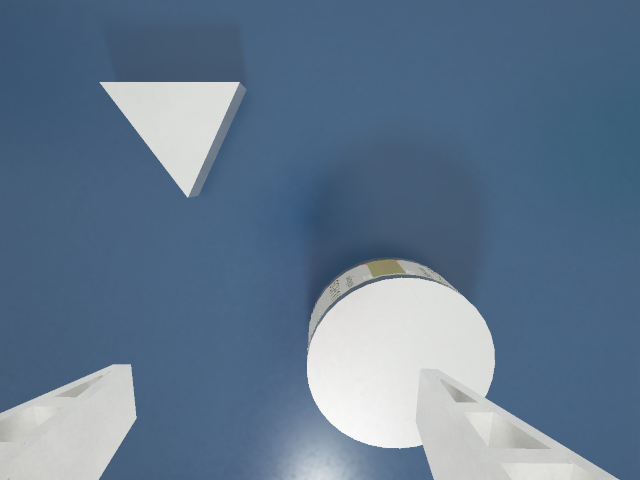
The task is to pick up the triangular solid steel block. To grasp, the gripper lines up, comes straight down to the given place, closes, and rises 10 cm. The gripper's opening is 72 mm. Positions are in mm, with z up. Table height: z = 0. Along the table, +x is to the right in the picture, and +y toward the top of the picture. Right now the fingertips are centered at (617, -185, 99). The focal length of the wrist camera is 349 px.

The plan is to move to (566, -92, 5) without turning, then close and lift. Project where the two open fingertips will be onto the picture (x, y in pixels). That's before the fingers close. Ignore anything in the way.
(106, 84) and (262, 87)

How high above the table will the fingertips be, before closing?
5 mm

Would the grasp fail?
No.

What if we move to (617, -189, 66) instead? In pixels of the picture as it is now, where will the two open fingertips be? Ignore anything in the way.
(184, 342) and (390, 345)

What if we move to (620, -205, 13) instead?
(231, 321) and (373, 323)
